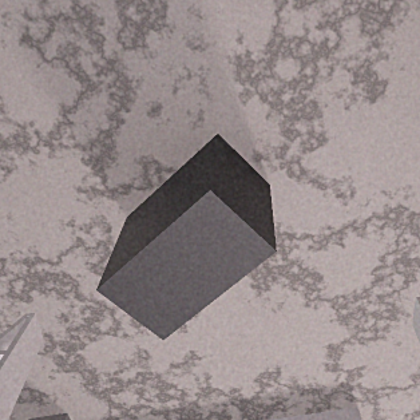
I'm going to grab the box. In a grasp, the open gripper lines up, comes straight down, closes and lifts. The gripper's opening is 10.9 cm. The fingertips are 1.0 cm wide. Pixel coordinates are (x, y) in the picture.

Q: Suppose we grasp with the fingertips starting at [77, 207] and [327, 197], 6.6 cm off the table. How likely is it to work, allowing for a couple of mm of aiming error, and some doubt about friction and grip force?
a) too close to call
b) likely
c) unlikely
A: c
